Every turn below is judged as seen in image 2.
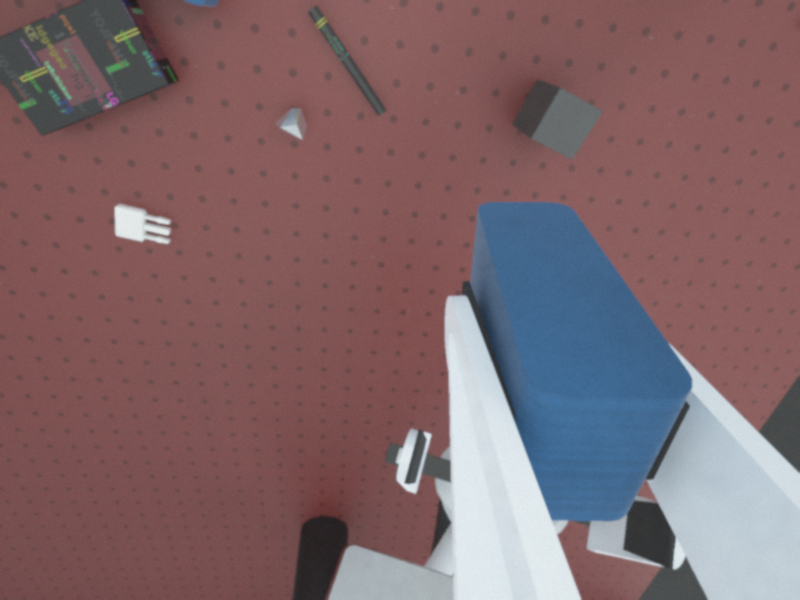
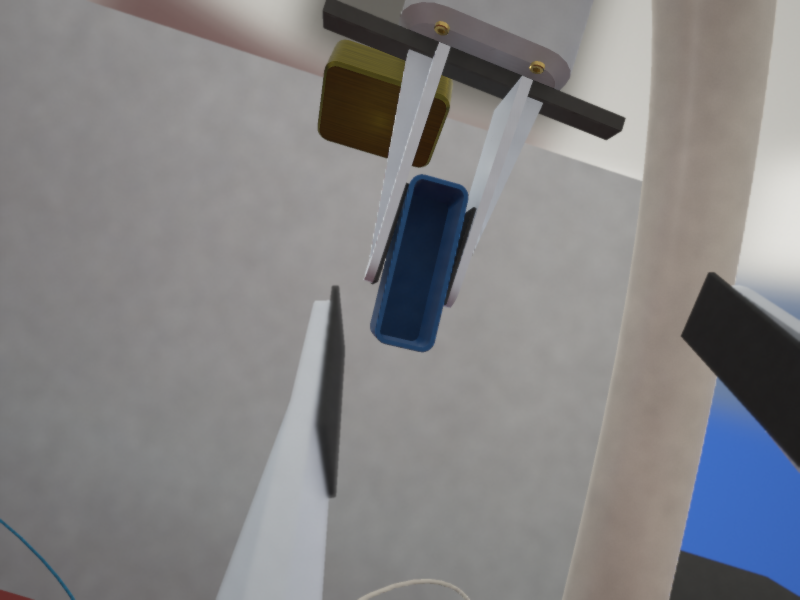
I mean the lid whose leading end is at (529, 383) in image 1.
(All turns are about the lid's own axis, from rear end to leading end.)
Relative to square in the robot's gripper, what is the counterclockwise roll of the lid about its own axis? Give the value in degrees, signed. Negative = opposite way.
4

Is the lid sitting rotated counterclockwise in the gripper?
Yes
